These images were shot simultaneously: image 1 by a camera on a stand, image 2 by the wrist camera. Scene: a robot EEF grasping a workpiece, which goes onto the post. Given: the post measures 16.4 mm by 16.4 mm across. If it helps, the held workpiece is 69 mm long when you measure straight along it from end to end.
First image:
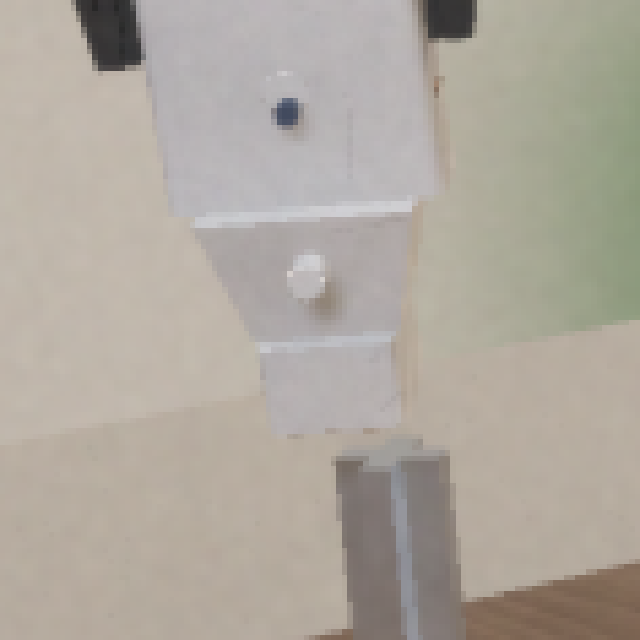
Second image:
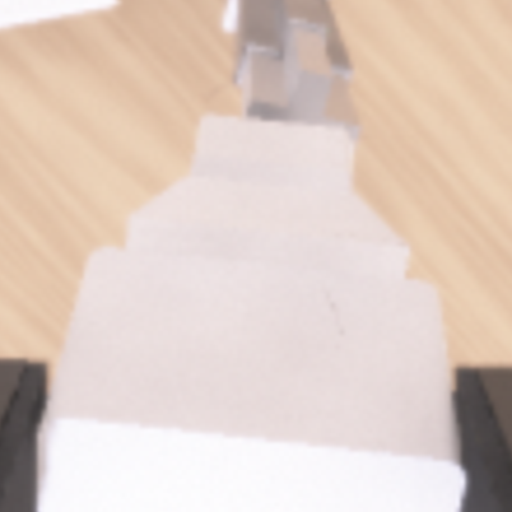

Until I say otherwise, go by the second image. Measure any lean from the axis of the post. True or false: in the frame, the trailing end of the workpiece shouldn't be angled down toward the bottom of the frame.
True

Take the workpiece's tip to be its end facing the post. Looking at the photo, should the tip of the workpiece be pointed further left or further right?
It should be pointed further left.

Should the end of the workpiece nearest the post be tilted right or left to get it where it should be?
left

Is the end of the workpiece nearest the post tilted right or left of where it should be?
right

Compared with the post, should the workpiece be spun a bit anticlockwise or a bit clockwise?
clockwise

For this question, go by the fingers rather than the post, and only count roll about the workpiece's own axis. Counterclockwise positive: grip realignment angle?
+5°

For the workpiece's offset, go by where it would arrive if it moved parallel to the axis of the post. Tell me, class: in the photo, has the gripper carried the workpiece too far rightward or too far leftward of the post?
It has carried it too far leftward.

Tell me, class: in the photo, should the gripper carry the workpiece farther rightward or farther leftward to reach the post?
It should carry it farther rightward.

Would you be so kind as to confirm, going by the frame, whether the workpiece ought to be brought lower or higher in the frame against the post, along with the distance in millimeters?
Higher, 6.2 mm

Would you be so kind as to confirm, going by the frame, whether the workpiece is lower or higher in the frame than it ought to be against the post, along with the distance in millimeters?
Lower, 6.2 mm
